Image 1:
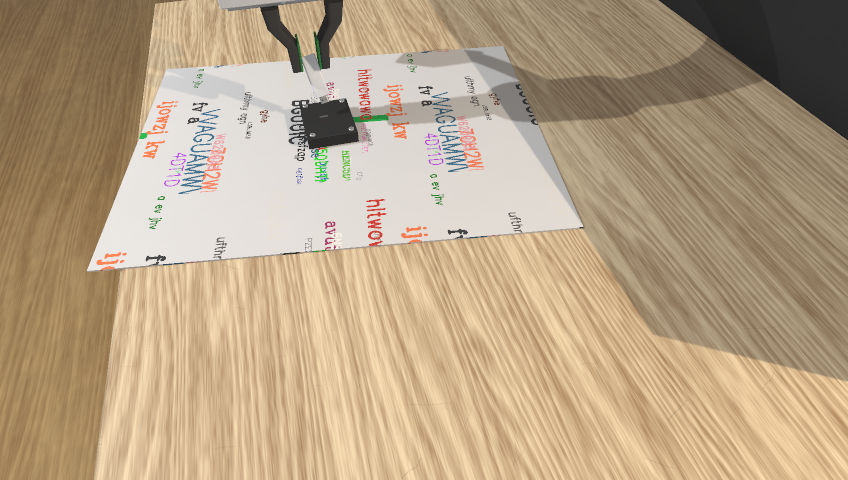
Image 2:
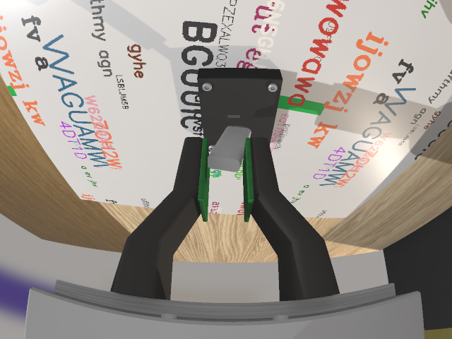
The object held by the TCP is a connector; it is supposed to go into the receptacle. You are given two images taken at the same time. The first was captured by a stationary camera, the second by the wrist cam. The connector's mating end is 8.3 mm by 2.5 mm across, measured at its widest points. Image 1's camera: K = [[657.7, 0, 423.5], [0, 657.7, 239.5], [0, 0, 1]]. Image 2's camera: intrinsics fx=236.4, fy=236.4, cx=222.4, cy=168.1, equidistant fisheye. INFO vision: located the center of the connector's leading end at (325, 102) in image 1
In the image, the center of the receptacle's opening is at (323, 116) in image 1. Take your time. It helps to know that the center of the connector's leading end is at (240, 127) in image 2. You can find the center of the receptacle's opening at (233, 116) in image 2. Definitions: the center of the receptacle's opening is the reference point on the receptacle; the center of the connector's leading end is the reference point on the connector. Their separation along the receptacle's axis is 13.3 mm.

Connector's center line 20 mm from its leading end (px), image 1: (318, 83)
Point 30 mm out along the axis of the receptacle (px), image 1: (320, 89)
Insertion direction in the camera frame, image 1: [0.02, 0.75, 0.67]
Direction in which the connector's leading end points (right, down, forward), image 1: [0.33, 0.90, 0.28]
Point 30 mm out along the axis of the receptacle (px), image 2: (234, 152)
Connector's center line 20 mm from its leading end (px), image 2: (234, 139)
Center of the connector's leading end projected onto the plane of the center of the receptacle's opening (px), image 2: (239, 113)
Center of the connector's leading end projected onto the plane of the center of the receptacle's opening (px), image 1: (327, 114)
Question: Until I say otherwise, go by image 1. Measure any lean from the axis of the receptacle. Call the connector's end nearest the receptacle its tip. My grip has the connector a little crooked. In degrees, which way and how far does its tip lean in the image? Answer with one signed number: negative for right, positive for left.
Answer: -13°
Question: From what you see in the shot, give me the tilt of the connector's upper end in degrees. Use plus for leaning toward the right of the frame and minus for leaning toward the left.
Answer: -13°
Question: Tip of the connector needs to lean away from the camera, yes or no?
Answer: Yes
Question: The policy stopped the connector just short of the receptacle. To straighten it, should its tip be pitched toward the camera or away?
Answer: Its tip should be pitched away from the camera.
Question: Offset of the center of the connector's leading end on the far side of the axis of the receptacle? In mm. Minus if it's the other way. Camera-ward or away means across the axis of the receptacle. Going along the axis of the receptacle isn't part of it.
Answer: 3.2
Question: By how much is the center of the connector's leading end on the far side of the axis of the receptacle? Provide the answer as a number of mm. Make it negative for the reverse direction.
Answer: 3.2
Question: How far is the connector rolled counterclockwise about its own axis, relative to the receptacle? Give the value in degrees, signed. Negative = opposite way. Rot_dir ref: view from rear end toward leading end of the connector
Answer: -1
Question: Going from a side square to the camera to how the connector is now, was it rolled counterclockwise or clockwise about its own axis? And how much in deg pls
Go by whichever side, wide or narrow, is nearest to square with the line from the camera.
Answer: Hard to tell from this view: somewhere between 10° clockwise and 45° counterclockwise. I'd look again from closer, or from another side.
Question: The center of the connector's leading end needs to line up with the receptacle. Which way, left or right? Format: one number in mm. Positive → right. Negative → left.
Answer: -3.6
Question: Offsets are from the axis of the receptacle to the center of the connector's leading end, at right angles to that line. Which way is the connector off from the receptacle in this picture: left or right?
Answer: right
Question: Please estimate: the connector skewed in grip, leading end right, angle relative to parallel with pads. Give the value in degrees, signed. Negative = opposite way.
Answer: 12
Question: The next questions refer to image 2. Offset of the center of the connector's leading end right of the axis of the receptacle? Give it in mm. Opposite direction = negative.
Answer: 4.0
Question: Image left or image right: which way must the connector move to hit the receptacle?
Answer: Image left
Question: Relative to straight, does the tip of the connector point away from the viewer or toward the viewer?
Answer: away
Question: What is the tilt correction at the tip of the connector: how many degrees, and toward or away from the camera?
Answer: 28° toward the camera
